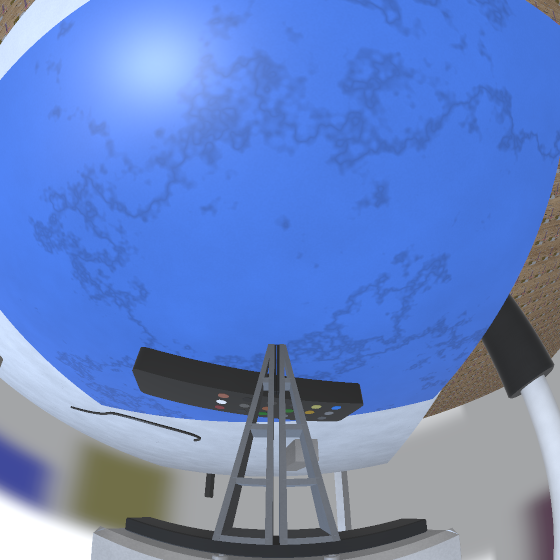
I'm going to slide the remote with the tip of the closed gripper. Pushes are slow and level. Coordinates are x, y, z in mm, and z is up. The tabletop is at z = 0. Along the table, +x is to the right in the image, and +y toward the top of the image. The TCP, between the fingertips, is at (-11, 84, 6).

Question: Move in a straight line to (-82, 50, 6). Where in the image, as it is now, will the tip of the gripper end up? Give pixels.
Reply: (171, 371)

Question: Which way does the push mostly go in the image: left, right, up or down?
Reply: left

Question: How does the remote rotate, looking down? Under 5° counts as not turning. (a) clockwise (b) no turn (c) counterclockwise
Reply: c

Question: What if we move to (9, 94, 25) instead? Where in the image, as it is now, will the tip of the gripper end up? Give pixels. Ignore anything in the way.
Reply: (323, 367)

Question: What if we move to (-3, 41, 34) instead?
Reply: (291, 422)
